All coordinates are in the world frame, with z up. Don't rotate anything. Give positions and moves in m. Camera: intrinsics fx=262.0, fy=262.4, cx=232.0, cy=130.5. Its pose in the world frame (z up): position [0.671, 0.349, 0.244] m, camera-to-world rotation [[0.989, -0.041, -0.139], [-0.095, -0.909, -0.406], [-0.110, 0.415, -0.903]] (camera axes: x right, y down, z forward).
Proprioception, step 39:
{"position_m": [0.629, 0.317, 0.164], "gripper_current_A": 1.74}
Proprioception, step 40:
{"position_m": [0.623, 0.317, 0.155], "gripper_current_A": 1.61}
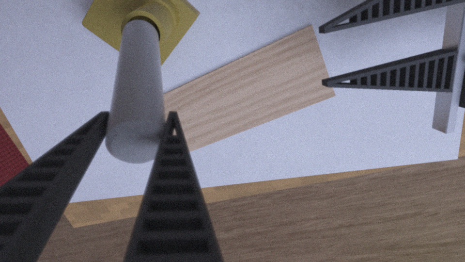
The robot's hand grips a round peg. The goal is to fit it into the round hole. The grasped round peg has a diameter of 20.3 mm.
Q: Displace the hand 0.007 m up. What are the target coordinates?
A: [0.623, 0.317, 0.162]
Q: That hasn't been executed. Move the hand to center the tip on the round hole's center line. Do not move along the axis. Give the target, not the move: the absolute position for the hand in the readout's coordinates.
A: [0.623, 0.317, 0.155]
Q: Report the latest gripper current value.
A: 1.61 A
